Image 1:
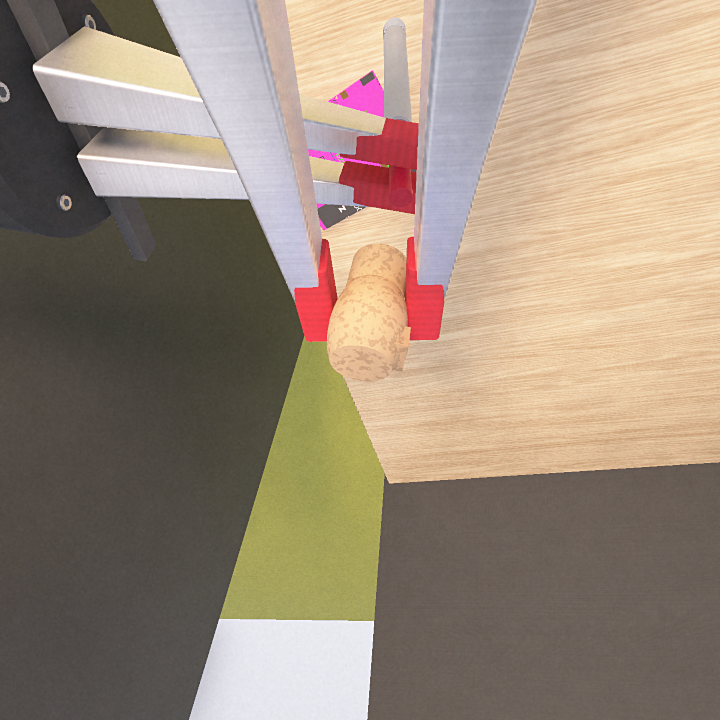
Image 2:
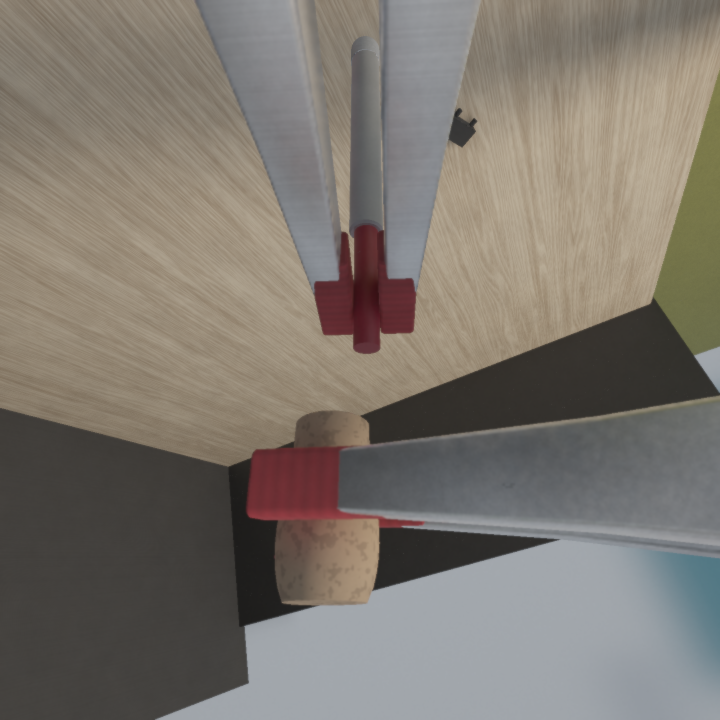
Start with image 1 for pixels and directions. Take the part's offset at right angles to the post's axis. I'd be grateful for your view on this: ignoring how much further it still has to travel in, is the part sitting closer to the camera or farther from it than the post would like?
farther

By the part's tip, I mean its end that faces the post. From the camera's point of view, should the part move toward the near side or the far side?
Toward the near side.

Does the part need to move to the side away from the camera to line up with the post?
No

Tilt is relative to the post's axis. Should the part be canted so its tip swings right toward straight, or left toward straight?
Left

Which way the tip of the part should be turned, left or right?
It should be turned to the left.

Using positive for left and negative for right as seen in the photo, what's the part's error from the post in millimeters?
+6.0 mm
